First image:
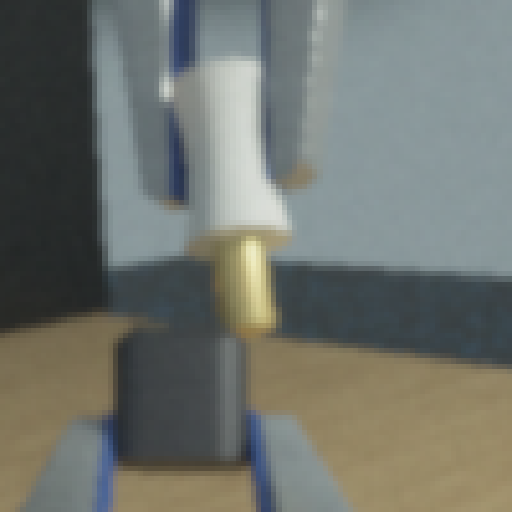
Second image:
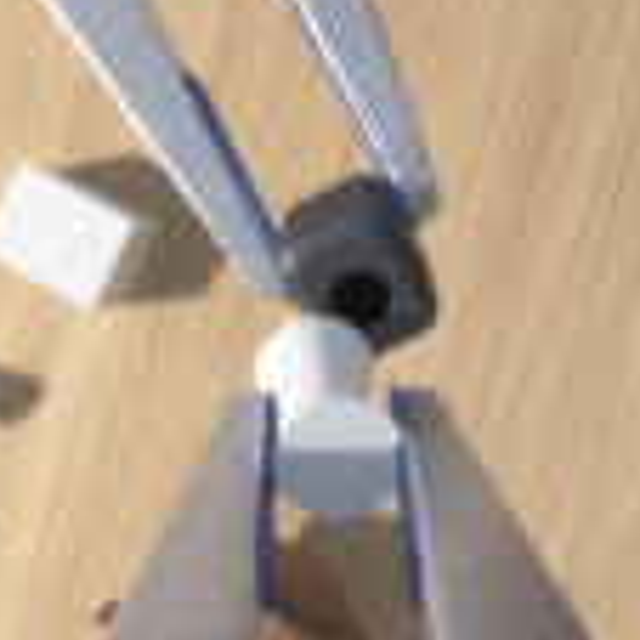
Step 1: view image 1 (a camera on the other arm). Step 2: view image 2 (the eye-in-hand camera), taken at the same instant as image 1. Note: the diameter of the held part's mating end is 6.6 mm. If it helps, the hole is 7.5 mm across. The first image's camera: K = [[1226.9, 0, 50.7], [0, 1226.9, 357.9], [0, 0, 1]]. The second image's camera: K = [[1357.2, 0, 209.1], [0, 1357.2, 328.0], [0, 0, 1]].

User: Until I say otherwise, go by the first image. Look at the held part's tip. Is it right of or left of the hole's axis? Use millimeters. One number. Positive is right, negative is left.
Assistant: +7.9

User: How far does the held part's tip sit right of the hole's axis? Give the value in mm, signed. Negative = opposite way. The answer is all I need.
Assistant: +7.9

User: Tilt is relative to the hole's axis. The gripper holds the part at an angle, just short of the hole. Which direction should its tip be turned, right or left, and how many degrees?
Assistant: Left, 6 degrees

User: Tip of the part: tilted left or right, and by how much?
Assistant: Right by 6°

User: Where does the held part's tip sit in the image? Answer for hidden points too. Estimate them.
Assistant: [247, 330]

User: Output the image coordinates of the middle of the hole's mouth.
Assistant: [183, 337]

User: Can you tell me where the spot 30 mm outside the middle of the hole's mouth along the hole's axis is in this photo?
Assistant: [183, 108]

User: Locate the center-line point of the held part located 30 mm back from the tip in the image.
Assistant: [222, 107]

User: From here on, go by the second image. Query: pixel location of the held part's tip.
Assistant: [304, 333]

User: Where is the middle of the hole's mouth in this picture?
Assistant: [361, 300]

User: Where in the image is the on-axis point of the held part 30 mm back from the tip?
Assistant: [335, 445]

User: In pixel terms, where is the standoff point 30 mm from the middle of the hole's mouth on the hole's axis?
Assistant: [371, 411]

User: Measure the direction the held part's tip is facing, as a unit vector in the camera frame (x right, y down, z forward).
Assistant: [-0.04, -0.38, 0.92]

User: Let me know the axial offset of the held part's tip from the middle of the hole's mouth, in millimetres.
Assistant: 0.8 mm

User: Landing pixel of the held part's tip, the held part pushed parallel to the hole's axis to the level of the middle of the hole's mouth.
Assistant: [304, 330]

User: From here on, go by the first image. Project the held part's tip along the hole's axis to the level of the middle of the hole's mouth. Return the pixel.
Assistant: [247, 337]
